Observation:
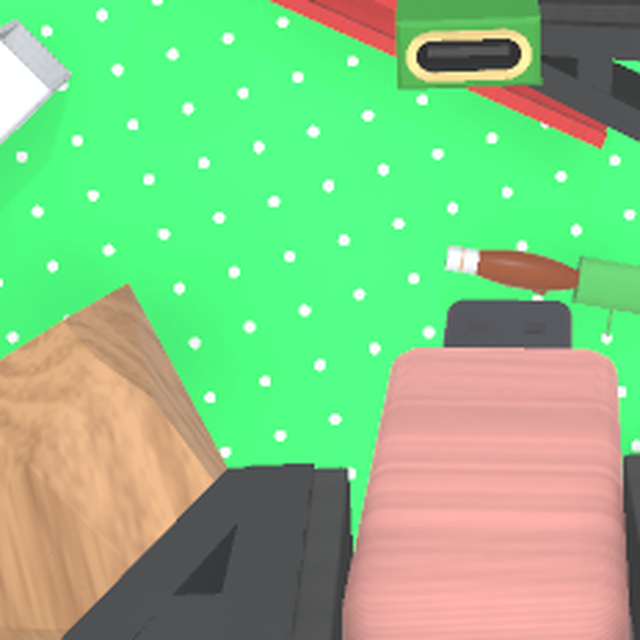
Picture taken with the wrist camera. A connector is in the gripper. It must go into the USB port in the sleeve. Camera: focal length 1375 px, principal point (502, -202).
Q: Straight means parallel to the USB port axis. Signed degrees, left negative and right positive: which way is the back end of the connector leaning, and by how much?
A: -5°
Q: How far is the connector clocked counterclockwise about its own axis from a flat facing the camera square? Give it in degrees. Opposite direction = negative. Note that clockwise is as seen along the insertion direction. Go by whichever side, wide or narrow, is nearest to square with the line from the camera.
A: 5
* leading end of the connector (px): (509, 314)
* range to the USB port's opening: 11.3 cm
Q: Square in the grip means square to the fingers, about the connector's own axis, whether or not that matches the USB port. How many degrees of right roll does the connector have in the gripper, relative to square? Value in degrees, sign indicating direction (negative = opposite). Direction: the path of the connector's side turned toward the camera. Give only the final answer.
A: 0
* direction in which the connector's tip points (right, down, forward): [0.05, -0.23, 0.97]
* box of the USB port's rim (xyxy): [416, 38, 521, 72]
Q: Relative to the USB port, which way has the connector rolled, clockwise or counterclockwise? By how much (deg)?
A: 0°
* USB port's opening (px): (468, 55)
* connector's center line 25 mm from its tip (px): (486, 618)
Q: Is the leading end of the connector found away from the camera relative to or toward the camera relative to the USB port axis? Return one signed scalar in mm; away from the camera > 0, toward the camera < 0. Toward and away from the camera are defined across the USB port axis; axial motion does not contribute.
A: 8.8
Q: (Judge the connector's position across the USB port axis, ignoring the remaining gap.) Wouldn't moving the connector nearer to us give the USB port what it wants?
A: Yes
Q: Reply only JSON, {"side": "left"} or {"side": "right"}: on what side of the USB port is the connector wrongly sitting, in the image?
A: {"side": "right"}
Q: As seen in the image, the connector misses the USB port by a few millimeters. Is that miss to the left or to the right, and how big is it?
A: To the right, 1.9 mm
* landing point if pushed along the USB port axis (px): (497, 153)
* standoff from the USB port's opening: 22.7 mm
